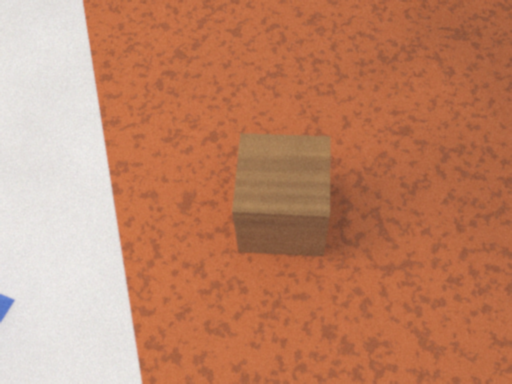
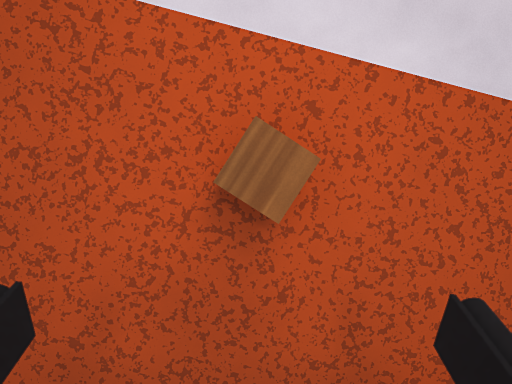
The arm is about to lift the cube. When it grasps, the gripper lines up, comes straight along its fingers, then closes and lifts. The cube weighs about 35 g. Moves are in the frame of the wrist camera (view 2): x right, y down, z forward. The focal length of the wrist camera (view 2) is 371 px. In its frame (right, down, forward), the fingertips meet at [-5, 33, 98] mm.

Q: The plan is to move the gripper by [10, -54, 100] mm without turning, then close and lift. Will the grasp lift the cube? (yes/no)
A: yes
